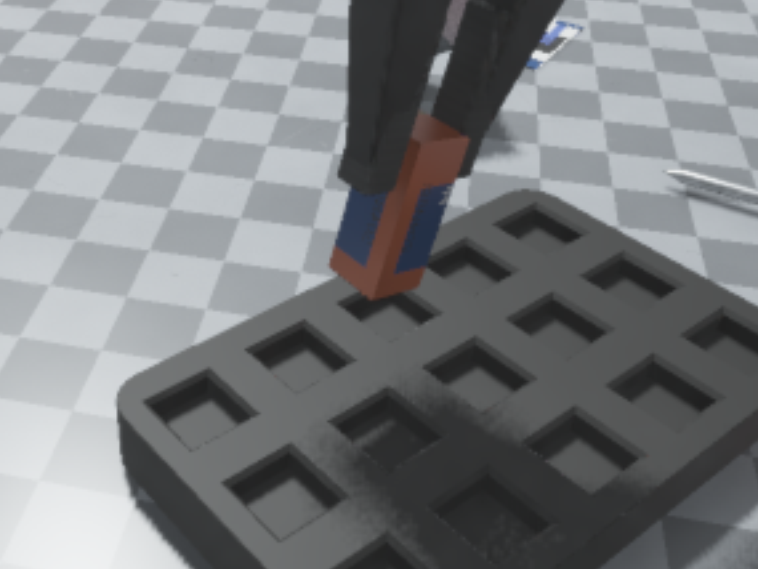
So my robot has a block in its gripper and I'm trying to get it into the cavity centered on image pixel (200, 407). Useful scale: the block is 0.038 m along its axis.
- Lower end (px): (372, 279)
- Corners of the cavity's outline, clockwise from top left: (148, 402), (207, 372), (252, 413), (192, 446)
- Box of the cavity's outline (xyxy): [148, 372, 252, 446]
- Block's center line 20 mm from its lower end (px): (396, 202)
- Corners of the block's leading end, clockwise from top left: (331, 269), (373, 259), (414, 288), (371, 300)
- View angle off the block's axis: 61.6°
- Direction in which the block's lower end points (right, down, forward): [-0.17, 0.81, 0.56]
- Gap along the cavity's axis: 28.3 mm
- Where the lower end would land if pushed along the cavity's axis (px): (359, 368)
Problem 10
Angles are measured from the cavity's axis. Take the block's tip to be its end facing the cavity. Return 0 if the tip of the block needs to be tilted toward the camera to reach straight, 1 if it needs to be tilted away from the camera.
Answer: 1
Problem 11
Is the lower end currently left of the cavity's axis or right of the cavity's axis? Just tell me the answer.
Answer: Right
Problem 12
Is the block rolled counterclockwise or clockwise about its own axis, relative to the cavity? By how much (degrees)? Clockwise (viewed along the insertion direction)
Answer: 1.9° clockwise
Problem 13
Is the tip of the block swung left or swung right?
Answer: It's swung left.
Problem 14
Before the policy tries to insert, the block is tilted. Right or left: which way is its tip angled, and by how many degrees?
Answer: Left, 8.7 degrees
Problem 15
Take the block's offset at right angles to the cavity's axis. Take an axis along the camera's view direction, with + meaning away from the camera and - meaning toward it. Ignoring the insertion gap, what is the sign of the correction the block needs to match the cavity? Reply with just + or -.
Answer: -
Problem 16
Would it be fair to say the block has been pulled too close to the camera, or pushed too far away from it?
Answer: pushed
